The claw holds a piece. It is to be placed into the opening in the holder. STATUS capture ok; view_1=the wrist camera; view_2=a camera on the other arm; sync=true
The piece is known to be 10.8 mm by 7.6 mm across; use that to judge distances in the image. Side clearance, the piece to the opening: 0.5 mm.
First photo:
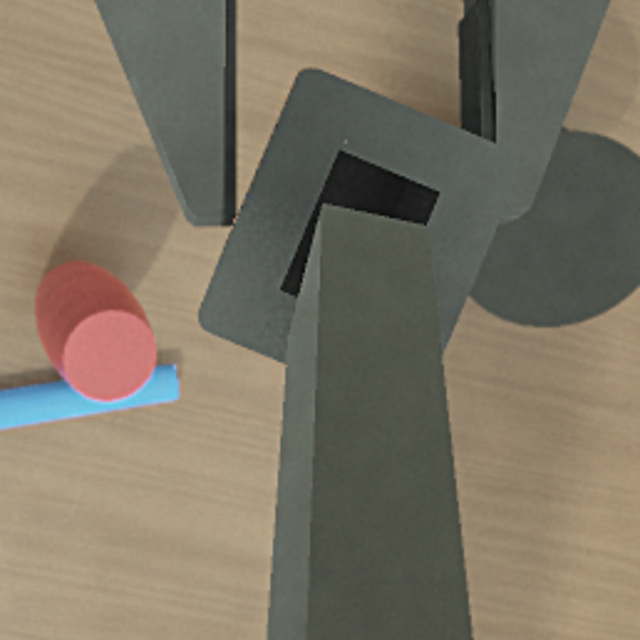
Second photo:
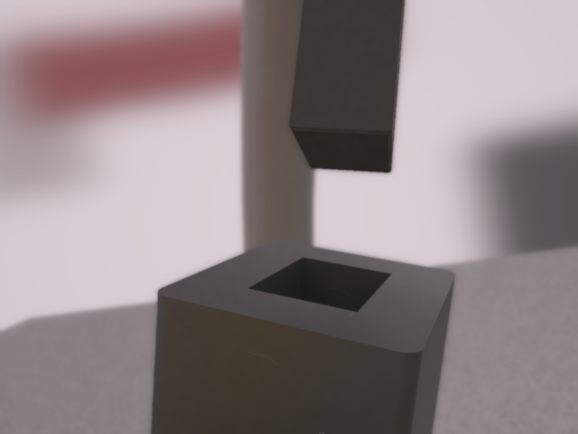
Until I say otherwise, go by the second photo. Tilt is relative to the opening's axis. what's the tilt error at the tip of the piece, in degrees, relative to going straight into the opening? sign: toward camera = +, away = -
+20°
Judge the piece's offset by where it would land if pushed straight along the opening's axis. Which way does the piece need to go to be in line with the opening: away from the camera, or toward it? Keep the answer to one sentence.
It needs to go toward the camera.
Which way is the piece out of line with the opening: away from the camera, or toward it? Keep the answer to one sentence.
It is out of line away from the camera.
